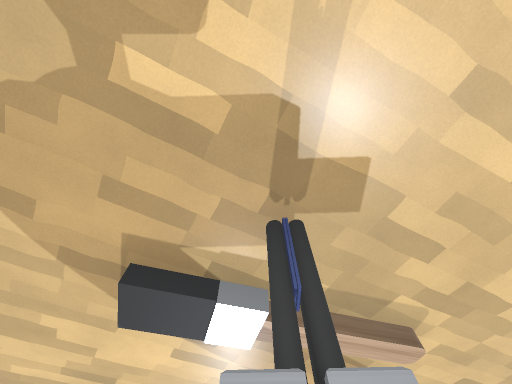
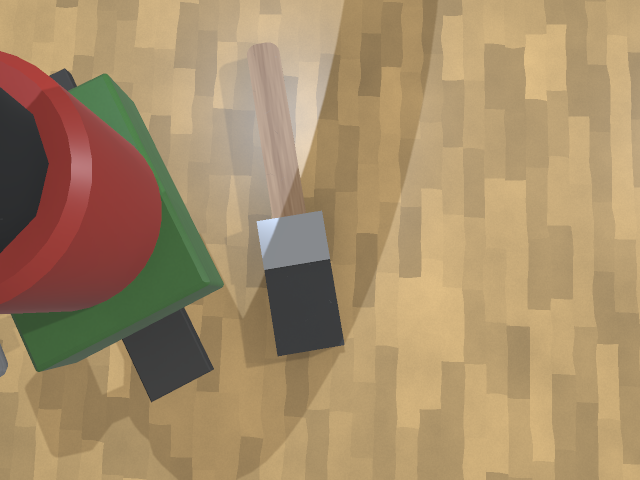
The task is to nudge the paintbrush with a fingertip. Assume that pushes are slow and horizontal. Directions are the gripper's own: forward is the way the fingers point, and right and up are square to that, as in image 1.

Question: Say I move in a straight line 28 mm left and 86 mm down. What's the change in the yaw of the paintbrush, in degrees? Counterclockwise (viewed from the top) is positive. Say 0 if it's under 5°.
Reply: 29
